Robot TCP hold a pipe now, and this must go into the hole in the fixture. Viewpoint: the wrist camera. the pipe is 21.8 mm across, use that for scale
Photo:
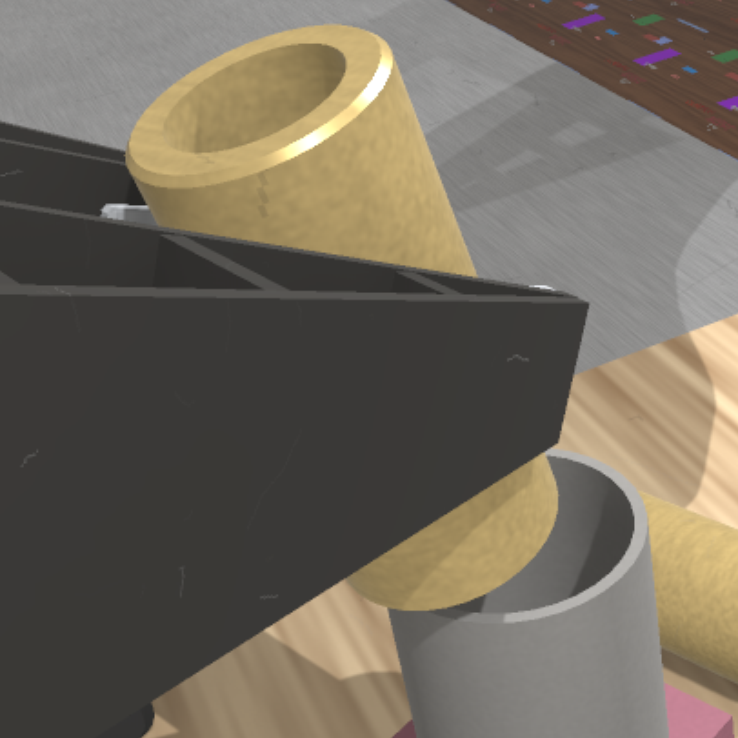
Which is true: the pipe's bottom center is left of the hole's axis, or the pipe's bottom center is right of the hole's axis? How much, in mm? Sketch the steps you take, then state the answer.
Bottom at (445, 520), hole at (509, 528)
Gap along the axis ≈ 5.3 mm
Pushed straight in, it lands at (454, 563)
Its miss has a component of 60.5 px left
Scale that way ≈ 10.34 px/mm
Offset = 60.5 / 10.34 = 5.9 mm
So: 5.9 mm left
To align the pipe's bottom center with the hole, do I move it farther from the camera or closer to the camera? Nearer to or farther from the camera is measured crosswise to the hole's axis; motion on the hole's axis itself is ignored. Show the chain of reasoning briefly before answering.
Bottom at (445, 520), hole at (509, 528)
Gap along the axis ≈ 5.3 mm
Pushed straight in, it lands at (454, 563)
Its miss has a component of 25.3 px closer to the camera
Scale that way ≈ 6.6 px/mm
Offset = 25.3 / 6.6 = 3.8 mm
So: farther
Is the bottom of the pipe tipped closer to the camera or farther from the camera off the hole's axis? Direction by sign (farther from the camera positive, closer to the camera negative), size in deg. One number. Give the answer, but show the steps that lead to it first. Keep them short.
If it were straight, the pipe would be seen about 52° from end-on
It's seen about 48° from end-on
Its top leans 52 - 48 = 4° closer to the camera, so its bottom points farther from the camera
So: 4
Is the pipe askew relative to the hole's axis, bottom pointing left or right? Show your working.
Bottom at (445, 520)
30 mm back along its center line: (332, 270)
If it were straight, that would be at (391, 238)
The difference has a component of 62.9 px left
At about 12.09 px/mm, that's 62.9 / 12.09 = 5.2 mm
Its top leans asin(5.2 / 30) = 10° that way, so its bottom points right
So: right
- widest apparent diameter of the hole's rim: 248 px
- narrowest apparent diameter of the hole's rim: 156 px
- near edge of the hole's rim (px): (526, 610)
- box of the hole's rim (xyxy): [388, 454, 634, 613]
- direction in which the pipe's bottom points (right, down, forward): [0.34, 0.75, 0.57]
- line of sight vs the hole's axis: 51 degrees
